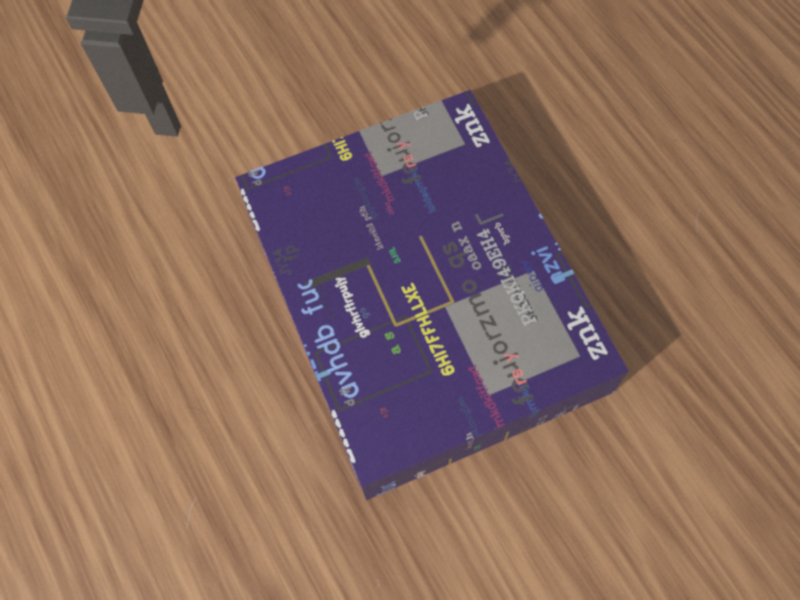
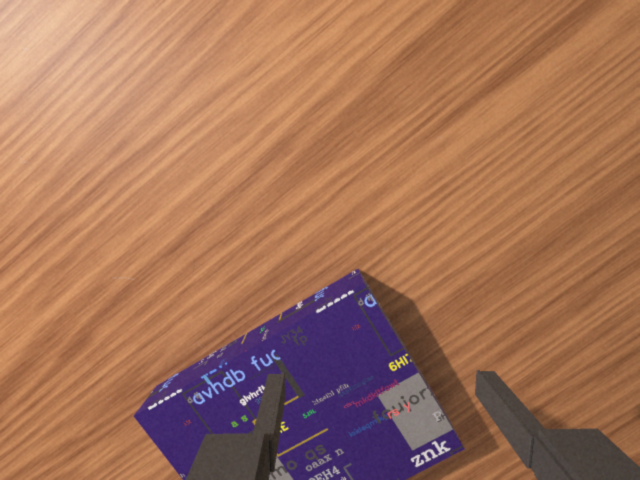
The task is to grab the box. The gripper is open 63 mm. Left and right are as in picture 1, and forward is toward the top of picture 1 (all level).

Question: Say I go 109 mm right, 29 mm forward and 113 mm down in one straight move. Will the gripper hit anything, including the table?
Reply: Yes.
